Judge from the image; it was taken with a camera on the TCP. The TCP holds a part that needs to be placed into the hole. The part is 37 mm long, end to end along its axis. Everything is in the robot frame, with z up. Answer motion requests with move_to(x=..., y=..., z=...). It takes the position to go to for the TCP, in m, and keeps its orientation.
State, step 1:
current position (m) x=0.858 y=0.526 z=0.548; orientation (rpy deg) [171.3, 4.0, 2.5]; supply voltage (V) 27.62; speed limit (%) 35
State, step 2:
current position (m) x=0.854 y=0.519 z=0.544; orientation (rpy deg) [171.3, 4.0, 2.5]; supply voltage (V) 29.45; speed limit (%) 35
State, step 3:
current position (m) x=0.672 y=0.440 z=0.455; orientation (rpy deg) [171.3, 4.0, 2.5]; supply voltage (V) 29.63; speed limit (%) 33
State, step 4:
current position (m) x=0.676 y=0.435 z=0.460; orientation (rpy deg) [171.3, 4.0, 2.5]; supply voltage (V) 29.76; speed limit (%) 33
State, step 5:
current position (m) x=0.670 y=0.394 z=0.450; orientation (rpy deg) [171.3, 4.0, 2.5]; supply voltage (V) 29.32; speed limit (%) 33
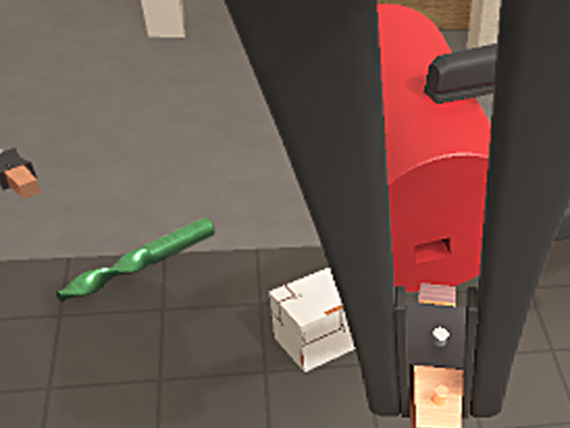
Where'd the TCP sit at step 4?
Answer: x=0.676 y=0.435 z=0.460
